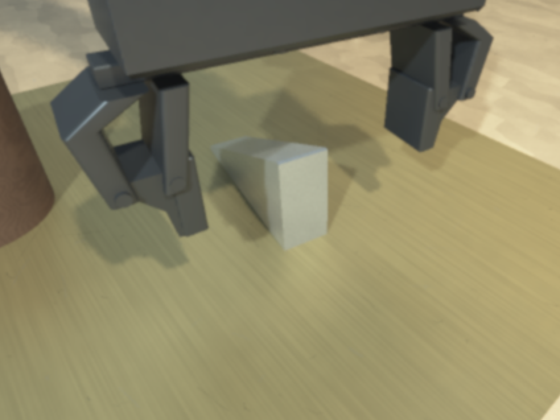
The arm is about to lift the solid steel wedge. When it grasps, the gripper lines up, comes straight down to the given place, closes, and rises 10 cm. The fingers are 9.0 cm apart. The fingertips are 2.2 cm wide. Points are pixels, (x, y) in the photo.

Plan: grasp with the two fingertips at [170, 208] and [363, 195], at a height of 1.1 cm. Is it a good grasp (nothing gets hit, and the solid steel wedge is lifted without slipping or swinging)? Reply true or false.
true
